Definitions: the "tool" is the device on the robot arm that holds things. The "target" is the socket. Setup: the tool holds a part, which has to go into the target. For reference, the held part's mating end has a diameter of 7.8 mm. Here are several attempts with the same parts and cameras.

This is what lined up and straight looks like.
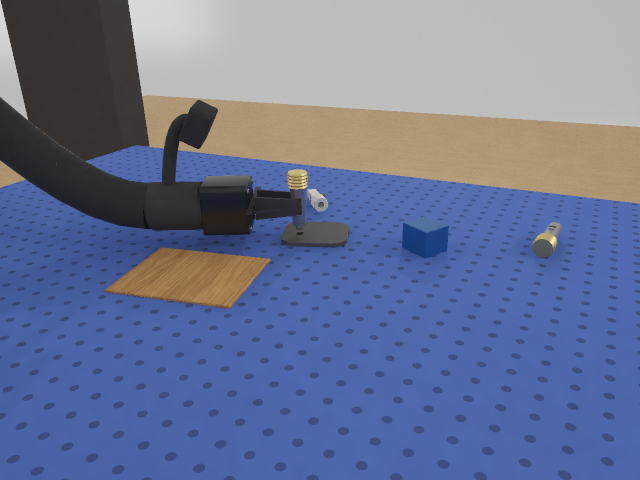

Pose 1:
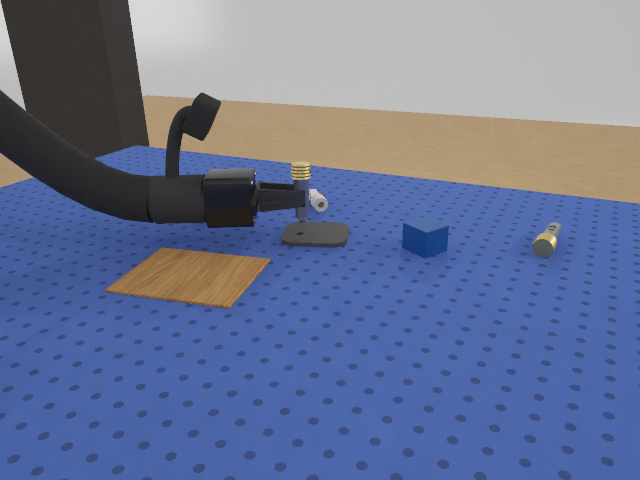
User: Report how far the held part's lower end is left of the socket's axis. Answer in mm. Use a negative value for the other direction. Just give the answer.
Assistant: -3.4
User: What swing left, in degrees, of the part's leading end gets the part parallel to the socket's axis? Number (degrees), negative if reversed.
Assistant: 0
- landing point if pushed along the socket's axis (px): [302, 232]
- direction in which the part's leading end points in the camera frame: [0.02, 0.95, 0.31]
